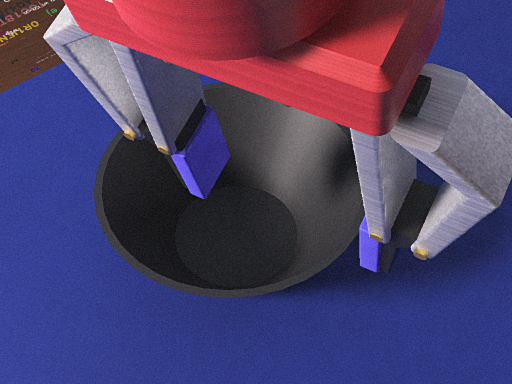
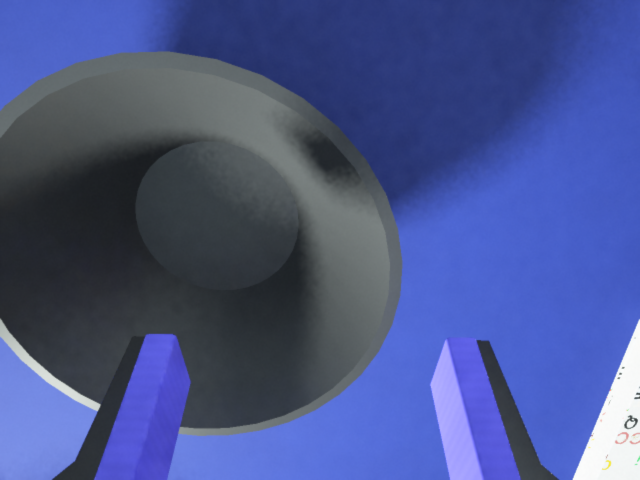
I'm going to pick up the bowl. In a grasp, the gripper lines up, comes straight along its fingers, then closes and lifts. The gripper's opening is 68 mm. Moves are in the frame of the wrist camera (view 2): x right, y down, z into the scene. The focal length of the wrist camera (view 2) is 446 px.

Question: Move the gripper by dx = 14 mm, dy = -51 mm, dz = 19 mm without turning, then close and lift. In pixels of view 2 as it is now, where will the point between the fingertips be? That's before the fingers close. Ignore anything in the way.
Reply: (356, 179)

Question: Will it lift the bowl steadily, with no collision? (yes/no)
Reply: no
